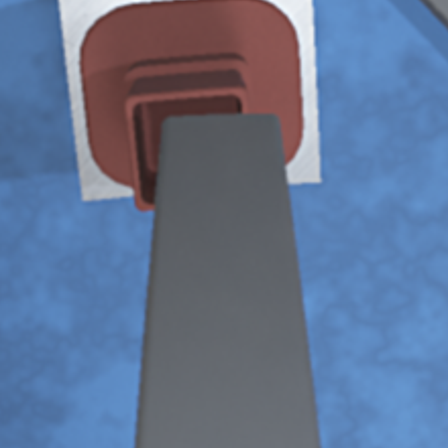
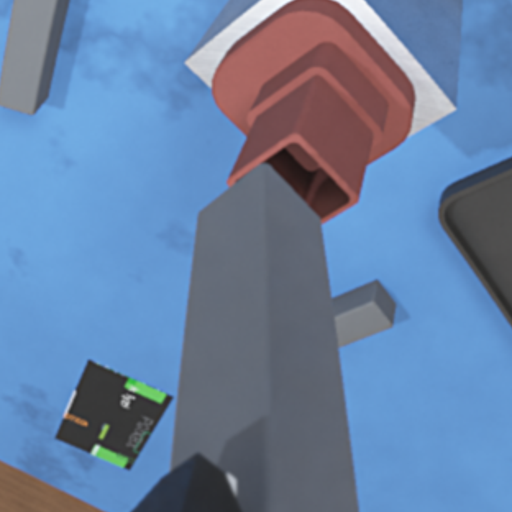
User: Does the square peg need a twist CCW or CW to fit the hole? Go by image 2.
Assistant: It needs a 2° twist CCW.

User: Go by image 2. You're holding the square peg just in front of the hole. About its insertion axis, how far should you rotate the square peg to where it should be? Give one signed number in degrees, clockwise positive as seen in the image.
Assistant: -2°

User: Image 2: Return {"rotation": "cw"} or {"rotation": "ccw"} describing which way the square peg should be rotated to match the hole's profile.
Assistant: {"rotation": "ccw"}

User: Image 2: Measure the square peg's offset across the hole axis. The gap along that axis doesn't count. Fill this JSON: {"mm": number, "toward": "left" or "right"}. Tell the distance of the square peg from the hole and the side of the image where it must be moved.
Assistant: {"mm": 4.5, "toward": "right"}

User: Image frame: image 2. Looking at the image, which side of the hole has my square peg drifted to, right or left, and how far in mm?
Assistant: Left, 4.5 mm

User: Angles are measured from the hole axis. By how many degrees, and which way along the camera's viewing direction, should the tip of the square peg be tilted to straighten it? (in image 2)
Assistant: 12° toward the camera

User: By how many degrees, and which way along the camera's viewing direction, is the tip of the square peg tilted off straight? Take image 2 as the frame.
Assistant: 12° away from the camera

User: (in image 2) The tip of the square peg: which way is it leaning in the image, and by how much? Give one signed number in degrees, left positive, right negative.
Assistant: 9°

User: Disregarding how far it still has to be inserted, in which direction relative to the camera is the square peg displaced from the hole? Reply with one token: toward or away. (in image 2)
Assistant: toward

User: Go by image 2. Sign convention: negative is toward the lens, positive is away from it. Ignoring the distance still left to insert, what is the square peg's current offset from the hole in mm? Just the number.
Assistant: -2.5
